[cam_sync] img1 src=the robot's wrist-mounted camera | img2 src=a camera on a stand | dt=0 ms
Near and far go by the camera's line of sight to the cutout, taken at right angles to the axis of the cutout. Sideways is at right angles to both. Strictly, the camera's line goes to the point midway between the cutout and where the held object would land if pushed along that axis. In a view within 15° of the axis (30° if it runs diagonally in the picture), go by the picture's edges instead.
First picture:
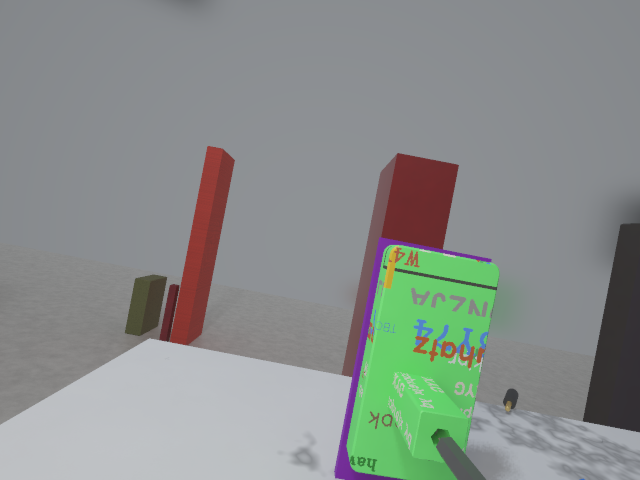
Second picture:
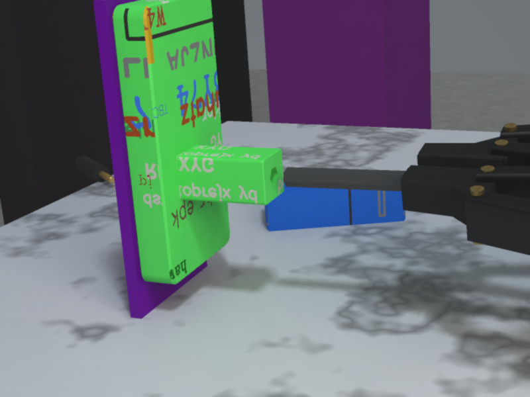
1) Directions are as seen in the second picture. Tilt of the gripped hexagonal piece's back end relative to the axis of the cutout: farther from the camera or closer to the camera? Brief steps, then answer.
Tip at [285, 176]
30 mm back along its center line: [363, 179]
If it were straight, that would be at [362, 180]
The difference has a component of 1.3 px farther from the camera
At about 0.82 px/mm, that's 1.3 / 0.82 = 1.6 mm
Its back end leans asin(1.6 / 30) = 3° that way, so its tip points closer to the camera
So: farther
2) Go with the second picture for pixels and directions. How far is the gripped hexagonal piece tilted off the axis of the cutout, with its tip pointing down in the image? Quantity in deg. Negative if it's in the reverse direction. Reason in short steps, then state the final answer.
Tip at [285, 176]
30 mm back along its center line: [363, 179]
If it were straight, that would be at [362, 180]
The difference has a component of 1.3 px up in the image
At about 2.74 px/mm, that's 1.3 / 2.74 = 0.5 mm
Its back end leans asin(0.5 / 30) = 1° that way, so its tip points down in the image
So: 1
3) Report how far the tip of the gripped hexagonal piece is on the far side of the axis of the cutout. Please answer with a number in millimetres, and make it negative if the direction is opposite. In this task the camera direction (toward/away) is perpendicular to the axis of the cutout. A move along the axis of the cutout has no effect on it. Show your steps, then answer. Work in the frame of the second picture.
The second picture: tip at [285, 176], cutout at [274, 176]
The first picture: tip at [445, 445], cutout at [441, 438]
Let g be the gap along the axis, d the offset away from the second picture's camera, and s the offset downward in the second picture
s ≈ -0.1 mm
In the second picture it looks 4.5 mm out along the axis: 0.92 g + 0.38 d = 4.5
In the first picture it looks 2.5 mm out along the axis: 0.59 g + 0.72 d + 0.37 s = 2.5
Solving: g = 5.2 mm, d = -0.7 mm
So: -0.7
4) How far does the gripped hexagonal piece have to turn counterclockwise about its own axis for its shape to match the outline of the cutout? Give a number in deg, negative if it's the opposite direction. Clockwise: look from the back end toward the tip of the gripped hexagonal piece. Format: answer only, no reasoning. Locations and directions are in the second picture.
-10
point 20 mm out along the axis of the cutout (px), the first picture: [467, 476]
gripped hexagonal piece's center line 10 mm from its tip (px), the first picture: [460, 464]
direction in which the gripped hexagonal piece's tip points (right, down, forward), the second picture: [-0.94, -0.04, 0.34]
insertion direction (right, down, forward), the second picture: [-0.92, -0.06, 0.39]
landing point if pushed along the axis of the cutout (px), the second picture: [273, 176]
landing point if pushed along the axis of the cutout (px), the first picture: [439, 437]
